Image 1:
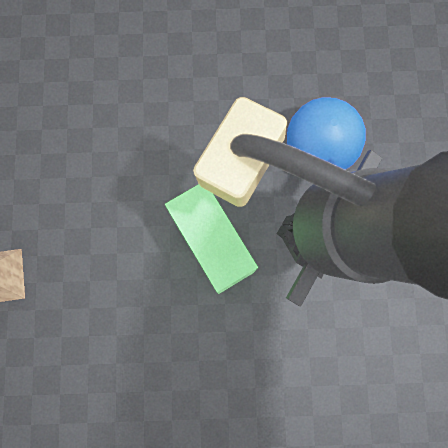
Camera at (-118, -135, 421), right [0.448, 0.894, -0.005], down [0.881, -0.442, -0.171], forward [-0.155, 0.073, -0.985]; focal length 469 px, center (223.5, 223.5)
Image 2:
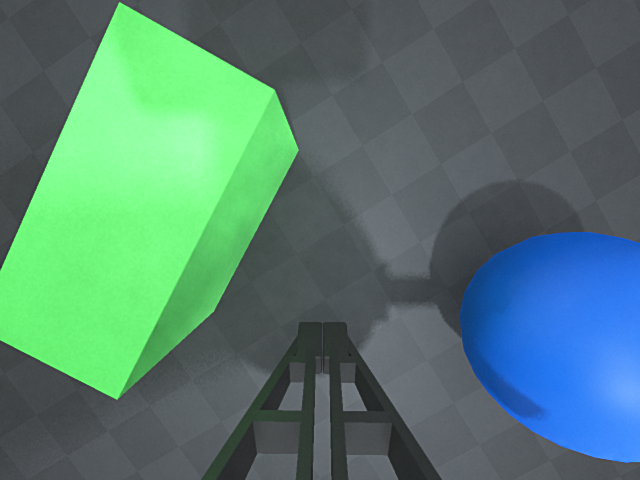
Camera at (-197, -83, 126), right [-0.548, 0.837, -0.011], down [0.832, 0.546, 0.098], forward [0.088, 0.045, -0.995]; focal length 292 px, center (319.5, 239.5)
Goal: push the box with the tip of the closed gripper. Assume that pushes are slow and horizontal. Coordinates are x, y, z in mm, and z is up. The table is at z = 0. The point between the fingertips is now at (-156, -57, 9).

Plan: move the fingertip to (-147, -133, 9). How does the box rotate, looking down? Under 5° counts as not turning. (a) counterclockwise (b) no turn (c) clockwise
c

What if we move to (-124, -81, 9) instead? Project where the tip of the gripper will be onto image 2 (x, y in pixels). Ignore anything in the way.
(232, 359)

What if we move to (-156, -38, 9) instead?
(360, 353)

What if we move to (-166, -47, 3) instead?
(354, 317)
